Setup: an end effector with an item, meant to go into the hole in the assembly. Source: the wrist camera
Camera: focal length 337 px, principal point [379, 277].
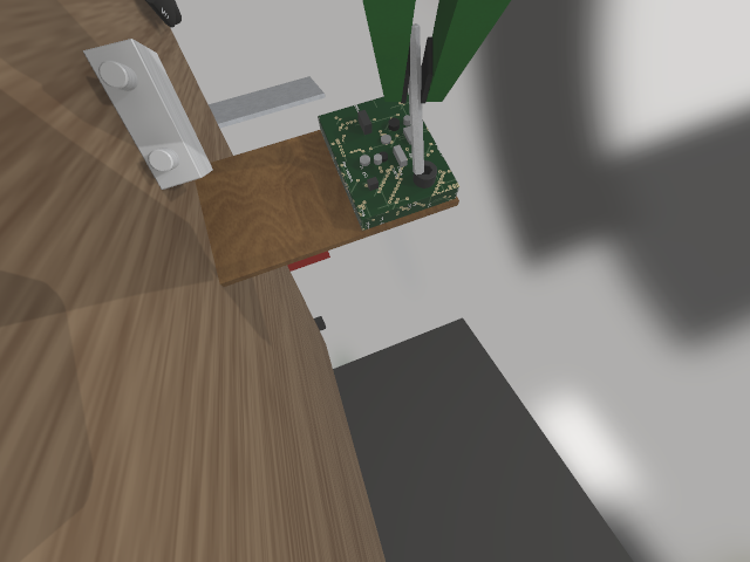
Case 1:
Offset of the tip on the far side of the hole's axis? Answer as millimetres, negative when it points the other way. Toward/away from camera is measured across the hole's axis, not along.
-3.4
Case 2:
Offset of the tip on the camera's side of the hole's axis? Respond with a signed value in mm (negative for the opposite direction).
3.4
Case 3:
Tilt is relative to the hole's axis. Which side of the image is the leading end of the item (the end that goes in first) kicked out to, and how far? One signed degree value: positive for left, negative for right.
-11°
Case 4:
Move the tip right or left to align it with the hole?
right
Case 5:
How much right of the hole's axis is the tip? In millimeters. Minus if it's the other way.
-3.4
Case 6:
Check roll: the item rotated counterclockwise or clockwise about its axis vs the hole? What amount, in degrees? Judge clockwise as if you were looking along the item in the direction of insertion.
Can't tell exactly from this view: somewhere between 27° clockwise and 4° counterclockwise. I'd look again from closer, or from another side.
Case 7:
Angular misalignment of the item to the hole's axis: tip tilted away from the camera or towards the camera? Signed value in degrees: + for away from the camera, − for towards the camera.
-21
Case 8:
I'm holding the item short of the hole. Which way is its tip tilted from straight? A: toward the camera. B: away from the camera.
A
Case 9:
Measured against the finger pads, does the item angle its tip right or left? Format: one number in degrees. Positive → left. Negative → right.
-7
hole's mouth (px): [425, 169]
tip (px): [418, 172]
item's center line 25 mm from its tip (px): [416, 123]
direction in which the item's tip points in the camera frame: [0.12, 0.67, 0.73]
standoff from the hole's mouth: 1.1 mm
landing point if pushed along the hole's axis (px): [418, 173]
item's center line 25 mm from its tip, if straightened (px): [424, 137]
